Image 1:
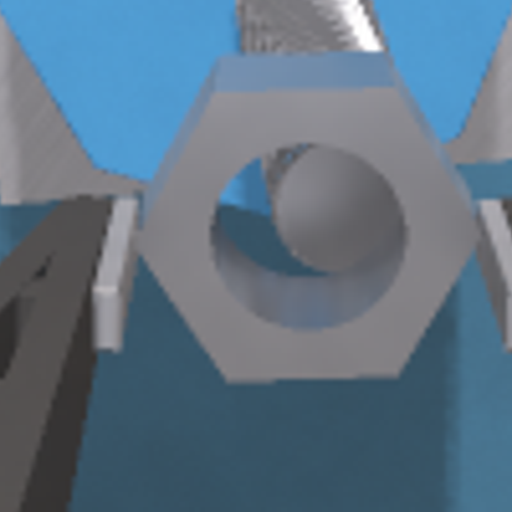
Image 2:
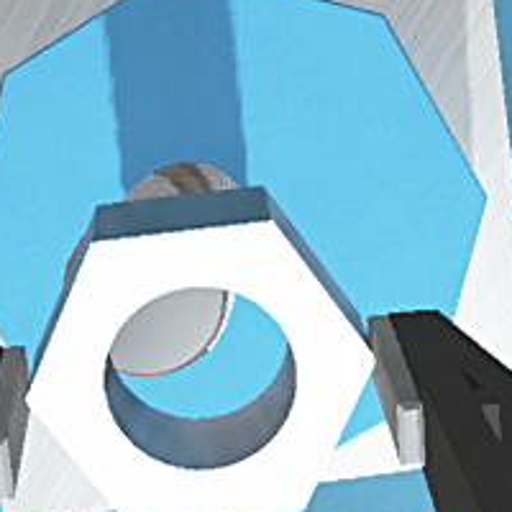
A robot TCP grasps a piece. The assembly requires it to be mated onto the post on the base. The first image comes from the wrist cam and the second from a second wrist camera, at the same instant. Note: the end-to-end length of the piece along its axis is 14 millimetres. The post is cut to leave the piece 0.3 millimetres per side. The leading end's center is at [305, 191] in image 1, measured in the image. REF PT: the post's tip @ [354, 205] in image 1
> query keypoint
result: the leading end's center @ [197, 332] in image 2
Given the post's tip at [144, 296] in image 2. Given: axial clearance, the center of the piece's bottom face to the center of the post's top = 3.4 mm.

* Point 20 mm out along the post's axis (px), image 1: [381, 307]
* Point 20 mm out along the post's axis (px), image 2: [121, 331]
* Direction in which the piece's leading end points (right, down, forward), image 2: [-0.04, -0.37, 0.93]
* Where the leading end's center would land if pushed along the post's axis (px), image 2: [200, 326]
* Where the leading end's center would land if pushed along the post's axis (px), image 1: [302, 175]
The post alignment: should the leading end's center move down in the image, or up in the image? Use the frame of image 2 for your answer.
Up
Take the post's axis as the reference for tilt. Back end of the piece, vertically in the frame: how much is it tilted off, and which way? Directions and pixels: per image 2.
8°, down
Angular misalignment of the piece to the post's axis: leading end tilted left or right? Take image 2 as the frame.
Left
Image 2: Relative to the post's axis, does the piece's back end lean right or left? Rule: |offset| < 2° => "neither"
Right
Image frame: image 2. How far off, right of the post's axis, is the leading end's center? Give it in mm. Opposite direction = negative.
5.2
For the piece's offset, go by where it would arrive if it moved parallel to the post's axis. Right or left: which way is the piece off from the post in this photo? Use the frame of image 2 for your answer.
It's off to the right.
